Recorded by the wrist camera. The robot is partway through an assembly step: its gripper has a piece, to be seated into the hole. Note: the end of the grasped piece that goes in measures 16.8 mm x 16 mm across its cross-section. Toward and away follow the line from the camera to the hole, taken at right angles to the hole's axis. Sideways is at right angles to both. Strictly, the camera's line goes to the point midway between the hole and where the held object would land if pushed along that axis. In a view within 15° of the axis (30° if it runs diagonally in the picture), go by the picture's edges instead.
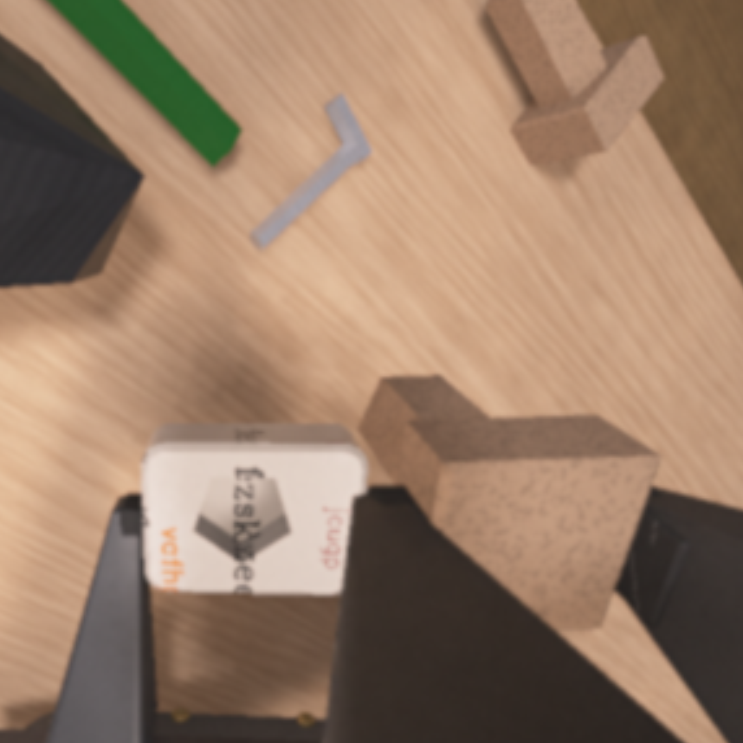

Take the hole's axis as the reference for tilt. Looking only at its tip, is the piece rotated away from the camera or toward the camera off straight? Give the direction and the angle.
Toward the camera, 8.1°
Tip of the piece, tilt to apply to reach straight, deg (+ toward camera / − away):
-8.1°
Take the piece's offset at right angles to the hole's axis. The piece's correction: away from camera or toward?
Away from the camera.
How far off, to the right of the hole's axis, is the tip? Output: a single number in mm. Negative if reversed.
34.6
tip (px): (405, 413)
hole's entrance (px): (242, 517)
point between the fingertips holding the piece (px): (492, 519)
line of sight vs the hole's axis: 23.2°
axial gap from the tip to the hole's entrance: 1.3 mm
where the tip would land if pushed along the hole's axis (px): (403, 412)
